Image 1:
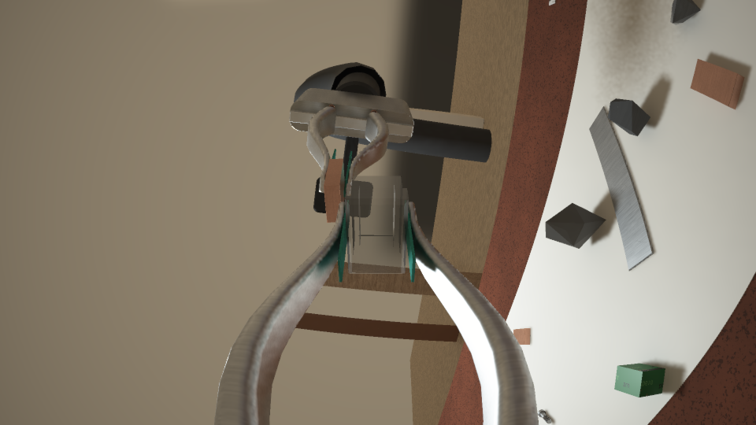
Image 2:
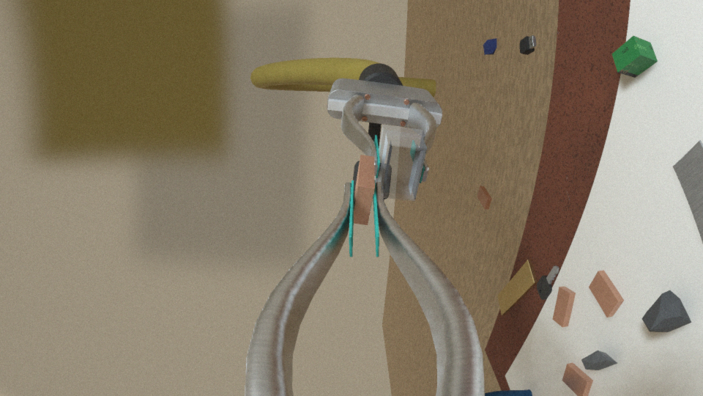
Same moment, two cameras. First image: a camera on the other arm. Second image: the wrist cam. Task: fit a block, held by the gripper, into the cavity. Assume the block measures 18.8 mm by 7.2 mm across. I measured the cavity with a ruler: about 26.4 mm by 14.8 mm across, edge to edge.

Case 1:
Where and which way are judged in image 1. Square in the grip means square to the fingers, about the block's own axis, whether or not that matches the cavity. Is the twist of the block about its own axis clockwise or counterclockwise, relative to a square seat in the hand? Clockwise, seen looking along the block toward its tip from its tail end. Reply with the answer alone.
Clockwise
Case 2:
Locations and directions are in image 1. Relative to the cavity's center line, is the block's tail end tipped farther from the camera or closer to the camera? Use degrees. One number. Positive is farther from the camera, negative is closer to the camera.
1
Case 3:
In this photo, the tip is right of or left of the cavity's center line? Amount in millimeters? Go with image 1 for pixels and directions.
Left, 20 mm
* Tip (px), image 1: [333, 204]
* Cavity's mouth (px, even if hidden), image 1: [376, 208]
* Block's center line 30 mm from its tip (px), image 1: [337, 178]
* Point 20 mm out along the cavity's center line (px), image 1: [376, 188]
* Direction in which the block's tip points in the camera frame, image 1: [0.04, 0.47, -0.88]
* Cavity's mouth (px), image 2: [402, 173]
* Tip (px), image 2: [364, 172]
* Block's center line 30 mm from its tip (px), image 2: [363, 201]
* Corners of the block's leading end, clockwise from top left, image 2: [360, 154], [374, 156], [368, 189], [355, 187]
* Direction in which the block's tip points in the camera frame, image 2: [0.06, -0.49, 0.87]
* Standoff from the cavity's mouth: 2 mm
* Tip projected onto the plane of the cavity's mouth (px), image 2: [364, 170]
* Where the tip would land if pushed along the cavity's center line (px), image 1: [332, 206]
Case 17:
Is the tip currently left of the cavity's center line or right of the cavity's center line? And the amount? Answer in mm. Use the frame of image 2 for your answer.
Left, 19 mm
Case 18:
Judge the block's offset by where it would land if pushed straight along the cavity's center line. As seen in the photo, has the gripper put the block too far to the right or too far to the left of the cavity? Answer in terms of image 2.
It has put it too far to the left.
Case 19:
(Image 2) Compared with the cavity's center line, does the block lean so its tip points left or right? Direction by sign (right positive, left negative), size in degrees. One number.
2
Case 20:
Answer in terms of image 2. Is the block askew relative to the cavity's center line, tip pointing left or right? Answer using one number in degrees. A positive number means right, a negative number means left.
2
